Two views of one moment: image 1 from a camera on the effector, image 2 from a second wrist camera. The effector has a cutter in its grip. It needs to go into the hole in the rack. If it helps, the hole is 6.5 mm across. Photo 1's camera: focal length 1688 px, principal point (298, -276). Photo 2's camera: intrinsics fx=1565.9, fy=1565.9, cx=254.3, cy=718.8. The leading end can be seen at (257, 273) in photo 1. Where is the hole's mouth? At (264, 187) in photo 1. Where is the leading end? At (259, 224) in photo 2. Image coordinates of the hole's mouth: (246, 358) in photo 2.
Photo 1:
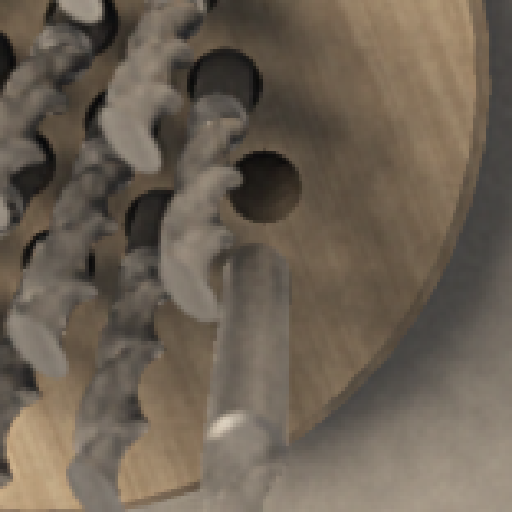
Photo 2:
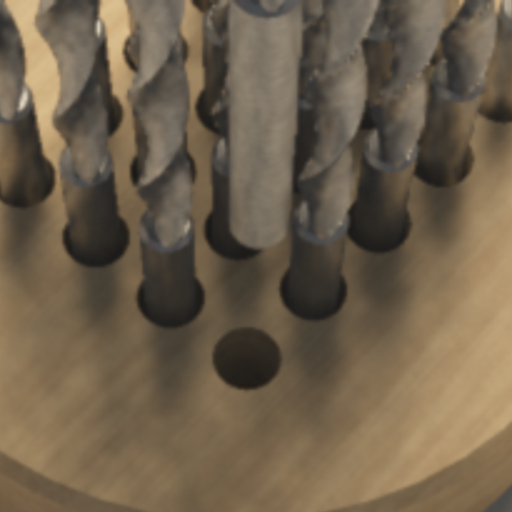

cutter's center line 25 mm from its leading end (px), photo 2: (265, 10)
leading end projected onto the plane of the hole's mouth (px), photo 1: (264, 178)

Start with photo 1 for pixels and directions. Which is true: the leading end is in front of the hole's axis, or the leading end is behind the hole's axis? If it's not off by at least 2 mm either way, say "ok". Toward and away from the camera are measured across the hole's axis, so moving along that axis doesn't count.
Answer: ok

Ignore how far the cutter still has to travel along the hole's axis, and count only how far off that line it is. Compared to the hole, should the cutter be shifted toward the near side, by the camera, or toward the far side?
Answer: Toward the far side, 1 mm.
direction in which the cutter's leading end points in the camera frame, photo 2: [-0.01, 0.25, 0.97]
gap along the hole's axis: 22 mm
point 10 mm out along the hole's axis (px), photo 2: (248, 304)
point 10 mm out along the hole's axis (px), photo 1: (261, 226)

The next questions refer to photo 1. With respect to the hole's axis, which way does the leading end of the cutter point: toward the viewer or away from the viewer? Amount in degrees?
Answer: 0°
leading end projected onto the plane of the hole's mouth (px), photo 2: (253, 355)
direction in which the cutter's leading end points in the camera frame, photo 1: [0.00, -0.05, 1.00]
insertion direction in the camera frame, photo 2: [-0.02, 0.25, 0.97]
